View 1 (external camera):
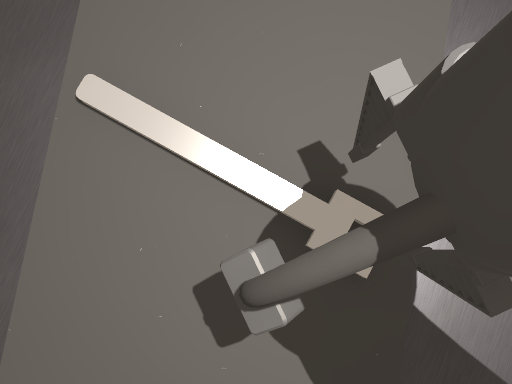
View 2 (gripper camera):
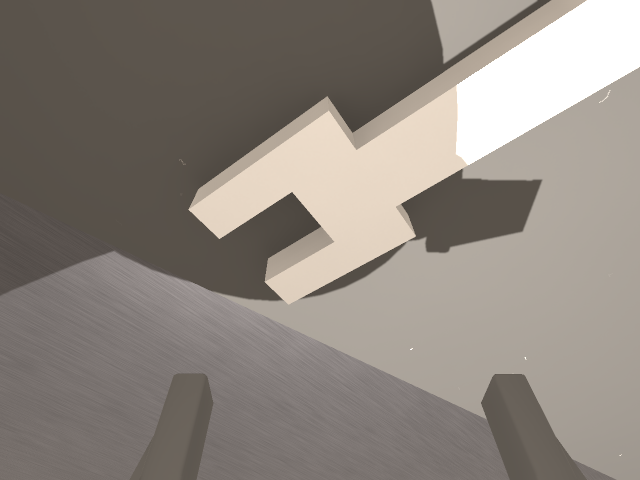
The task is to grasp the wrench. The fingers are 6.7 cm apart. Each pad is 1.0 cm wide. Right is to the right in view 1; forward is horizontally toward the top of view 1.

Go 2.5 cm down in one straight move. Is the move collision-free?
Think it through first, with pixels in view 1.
Path of the gripper's tip: (382, 204) to (373, 207)
Height above the table: 5.8 cm to 3.2 cm
Nothing is in the way.
Answer: Yes
